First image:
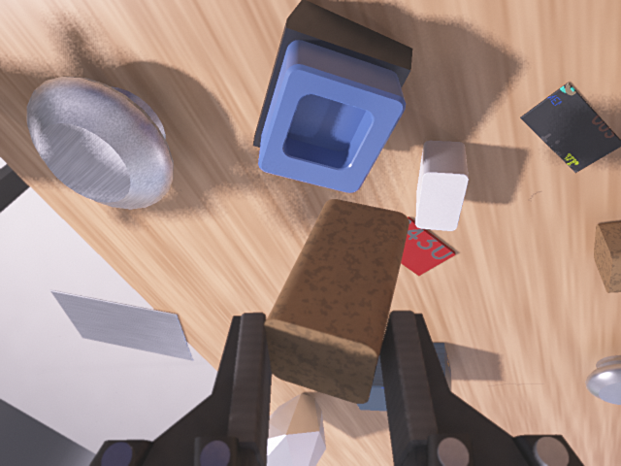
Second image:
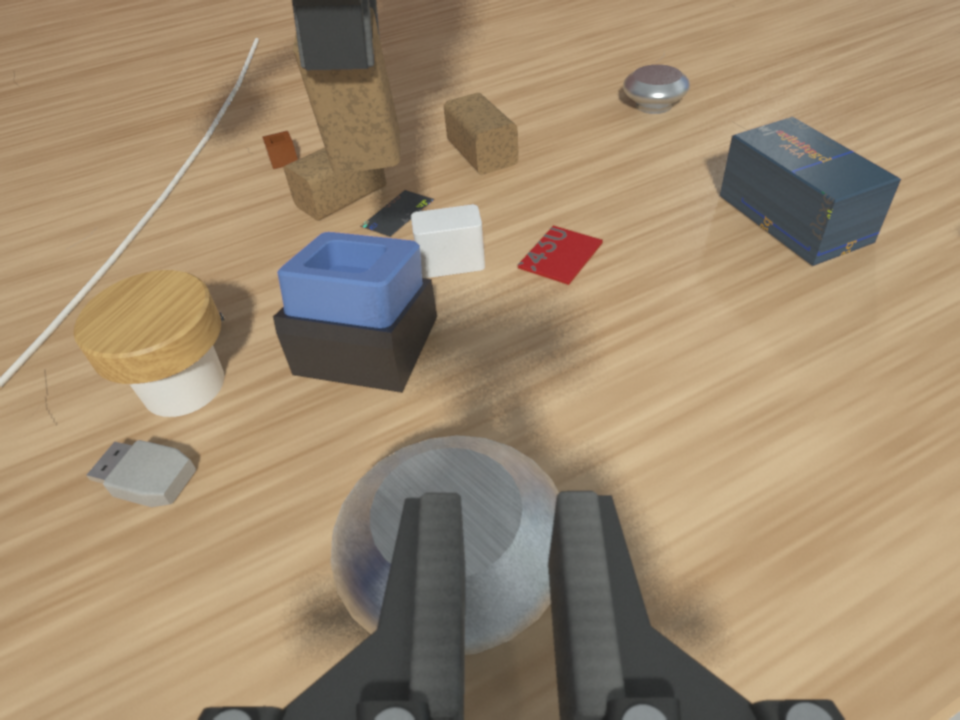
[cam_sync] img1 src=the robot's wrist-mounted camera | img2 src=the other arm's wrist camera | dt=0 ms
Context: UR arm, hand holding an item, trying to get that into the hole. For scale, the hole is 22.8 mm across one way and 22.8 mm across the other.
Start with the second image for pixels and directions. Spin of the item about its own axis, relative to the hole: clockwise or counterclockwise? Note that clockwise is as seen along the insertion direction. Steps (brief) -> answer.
Across its leading end, its midline runs from (332, 153) to (400, 144)
Matched to the hole, that would run from (335, 146) to (398, 151)
So it's rolled about 19° counterclockwise
=> Counterclockwise
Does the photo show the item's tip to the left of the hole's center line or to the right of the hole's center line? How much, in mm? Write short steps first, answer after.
Leading end at (366, 149), hole at (346, 255)
Gap along the axis ≈ 33.6 mm
Pushed straight in, it lands at (375, 244)
Its miss has a component of 31.0 px right
Scale that way ≈ 2.9 px/mm
Offset = 31.0 / 2.9 = 10.7 mm
=> 10.7 mm right
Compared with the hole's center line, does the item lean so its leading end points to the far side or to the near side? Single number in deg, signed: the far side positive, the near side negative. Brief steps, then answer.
If it were straight, the item would be seen about 74° from end-on
It's seen about 56° from end-on
Its rear end leans 74 - 56 = 18° to the near side, so its leading end points to the far side
=> 18
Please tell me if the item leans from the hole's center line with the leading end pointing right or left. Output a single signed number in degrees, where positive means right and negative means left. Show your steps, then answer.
Leading end at (366, 149)
20 mm back along its center line: (351, 93)
If it were straight, that would be at (360, 84)
The difference has a component of 9.8 px left
At about 3.28 px/mm, that's 9.8 / 3.28 = 3.0 mm
Its rear end leans asin(3.0 / 20) = 9° that way, so its leading end points right
=> 9
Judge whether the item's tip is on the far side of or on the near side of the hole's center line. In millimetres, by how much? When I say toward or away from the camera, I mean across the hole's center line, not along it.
7.5 mm to the far side
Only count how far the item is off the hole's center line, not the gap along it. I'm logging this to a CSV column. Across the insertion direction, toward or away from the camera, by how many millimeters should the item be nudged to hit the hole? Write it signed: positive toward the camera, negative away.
7.5
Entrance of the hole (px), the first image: (326, 135)
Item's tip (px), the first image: (362, 237)
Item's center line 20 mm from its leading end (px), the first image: (343, 292)
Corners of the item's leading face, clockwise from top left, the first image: (324, 196), (411, 214), (398, 275), (322, 257)
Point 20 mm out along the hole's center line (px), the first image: (329, 177)
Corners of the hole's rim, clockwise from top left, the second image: (300, 266), (330, 239), (389, 245), (363, 273)
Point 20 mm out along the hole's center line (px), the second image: (339, 199)
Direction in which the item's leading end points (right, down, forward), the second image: [0.10, 0.61, 0.79]
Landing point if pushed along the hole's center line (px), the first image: (353, 159)
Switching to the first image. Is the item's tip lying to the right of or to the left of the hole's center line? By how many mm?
7.5 mm right
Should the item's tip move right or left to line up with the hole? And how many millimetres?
7.5 mm left
